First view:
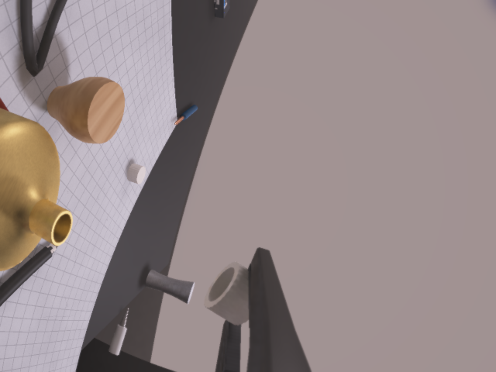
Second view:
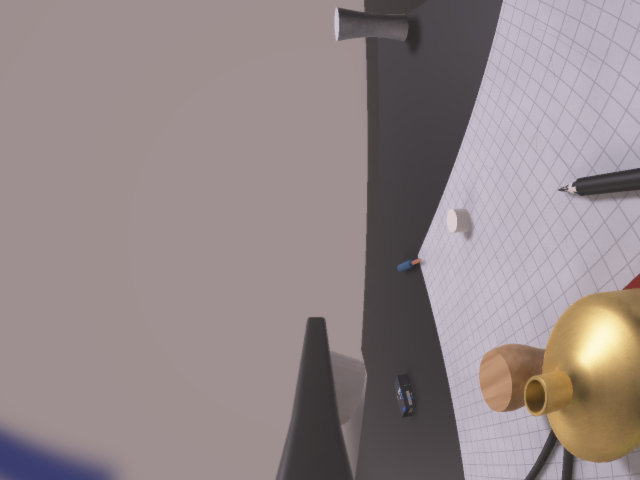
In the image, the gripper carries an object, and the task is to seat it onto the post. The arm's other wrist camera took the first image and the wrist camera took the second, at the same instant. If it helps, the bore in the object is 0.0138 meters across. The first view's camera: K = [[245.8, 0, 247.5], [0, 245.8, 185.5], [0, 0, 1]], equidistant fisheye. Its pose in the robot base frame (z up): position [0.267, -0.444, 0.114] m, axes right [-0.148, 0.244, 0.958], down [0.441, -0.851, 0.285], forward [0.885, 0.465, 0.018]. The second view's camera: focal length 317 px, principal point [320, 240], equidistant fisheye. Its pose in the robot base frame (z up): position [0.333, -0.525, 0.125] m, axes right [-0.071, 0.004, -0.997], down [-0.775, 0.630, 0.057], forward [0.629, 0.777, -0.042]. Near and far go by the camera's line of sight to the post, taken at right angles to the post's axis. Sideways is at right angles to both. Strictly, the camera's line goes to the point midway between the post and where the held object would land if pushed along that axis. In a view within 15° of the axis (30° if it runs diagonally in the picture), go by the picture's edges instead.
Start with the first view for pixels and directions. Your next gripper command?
Tilt the object's rear end 17° toward the top of the picture and 13° toward the viewer, pivoting on its leading end. Move the object 2 mm toward the bottom of the picture and 8 mm toward the viewer. Then push it straight on.
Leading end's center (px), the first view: [221, 284]
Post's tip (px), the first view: [62, 228]
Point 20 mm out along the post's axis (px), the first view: [112, 252]
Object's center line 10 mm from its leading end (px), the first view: [244, 299]
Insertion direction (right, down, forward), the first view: [-0.94, -0.33, -0.10]
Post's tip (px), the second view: [534, 396]
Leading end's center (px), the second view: [349, 392]
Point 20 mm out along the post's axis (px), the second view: [478, 407]
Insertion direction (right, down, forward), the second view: [1.00, 0.02, -0.02]
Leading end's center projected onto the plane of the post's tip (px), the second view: [525, 376]
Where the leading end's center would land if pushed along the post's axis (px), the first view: [74, 226]
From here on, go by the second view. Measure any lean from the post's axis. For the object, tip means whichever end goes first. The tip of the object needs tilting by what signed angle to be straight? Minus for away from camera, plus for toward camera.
+15°
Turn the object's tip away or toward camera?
toward
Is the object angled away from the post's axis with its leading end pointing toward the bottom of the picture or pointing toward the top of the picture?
Down
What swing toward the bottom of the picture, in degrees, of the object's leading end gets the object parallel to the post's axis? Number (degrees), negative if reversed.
-15
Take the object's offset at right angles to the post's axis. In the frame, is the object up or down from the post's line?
It's up from the line in the frame.
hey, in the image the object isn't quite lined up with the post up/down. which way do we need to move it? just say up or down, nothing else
down
